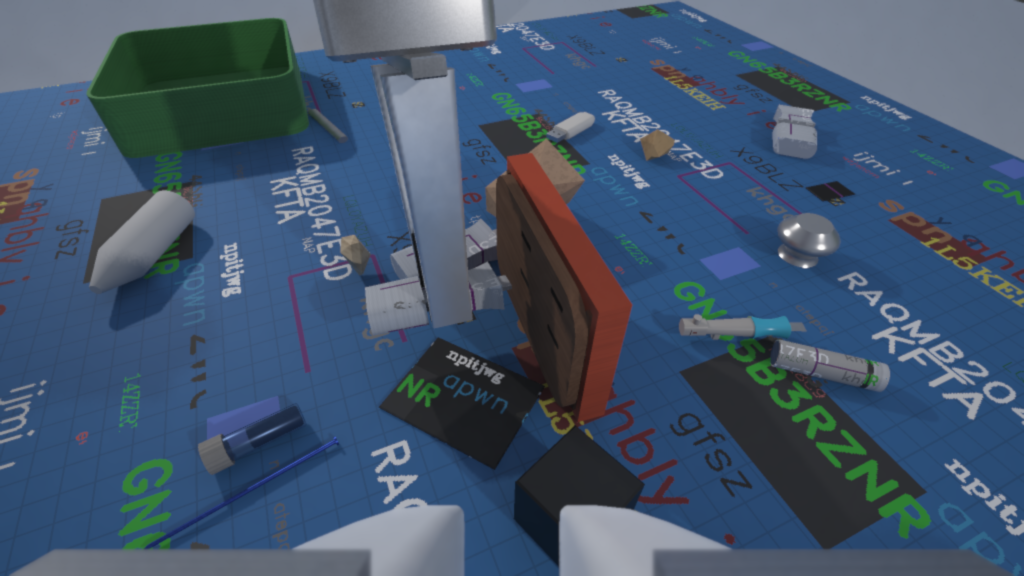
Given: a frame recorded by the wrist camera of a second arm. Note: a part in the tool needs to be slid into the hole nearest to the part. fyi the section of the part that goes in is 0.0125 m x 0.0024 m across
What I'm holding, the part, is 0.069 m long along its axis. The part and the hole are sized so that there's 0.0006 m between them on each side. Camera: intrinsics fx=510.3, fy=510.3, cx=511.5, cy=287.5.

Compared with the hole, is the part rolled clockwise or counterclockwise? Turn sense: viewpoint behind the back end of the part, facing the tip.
Counterclockwise
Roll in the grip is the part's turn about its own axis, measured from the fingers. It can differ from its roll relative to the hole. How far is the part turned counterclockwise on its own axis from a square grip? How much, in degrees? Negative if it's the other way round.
0
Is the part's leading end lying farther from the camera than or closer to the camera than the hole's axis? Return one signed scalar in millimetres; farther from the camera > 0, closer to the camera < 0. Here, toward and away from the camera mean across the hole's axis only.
5.9
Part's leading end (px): [508, 282]
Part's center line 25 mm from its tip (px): [459, 292]
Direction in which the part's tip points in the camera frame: [0.96, -0.20, 0.21]
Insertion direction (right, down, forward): [0.95, -0.20, 0.22]
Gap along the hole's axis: 7.1 mm
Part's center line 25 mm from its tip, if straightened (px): [460, 292]
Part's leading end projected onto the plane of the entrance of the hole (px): [521, 279]
